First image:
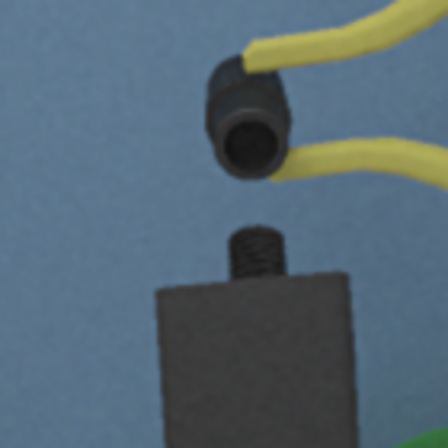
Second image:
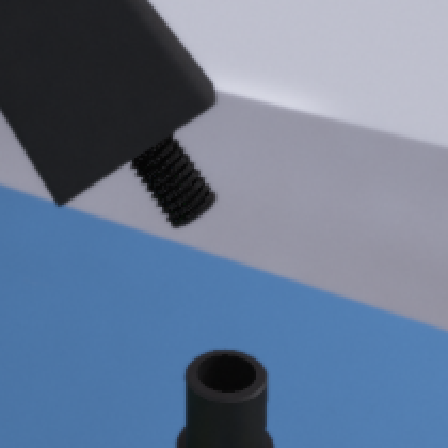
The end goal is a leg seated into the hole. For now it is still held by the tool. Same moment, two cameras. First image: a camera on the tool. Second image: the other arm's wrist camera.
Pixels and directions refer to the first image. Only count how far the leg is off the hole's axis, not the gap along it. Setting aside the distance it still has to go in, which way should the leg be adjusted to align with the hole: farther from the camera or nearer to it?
Nearer
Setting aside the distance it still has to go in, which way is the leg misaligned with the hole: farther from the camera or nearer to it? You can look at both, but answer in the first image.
Farther
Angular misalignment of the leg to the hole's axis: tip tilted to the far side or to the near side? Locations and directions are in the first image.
Near side
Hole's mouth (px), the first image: (251, 146)
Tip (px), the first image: (256, 239)
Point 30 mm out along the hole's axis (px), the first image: (259, 218)
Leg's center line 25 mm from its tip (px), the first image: (266, 422)
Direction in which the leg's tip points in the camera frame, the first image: [-0.02, -0.76, 0.65]
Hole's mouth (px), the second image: (226, 372)
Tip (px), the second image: (194, 212)
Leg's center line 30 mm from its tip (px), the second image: (68, 30)
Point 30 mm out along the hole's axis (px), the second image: (230, 184)
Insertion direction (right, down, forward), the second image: [0.00, 0.96, 0.28]
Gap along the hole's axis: 2.55 cm
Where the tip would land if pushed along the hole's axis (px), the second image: (194, 368)
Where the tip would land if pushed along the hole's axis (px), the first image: (249, 174)
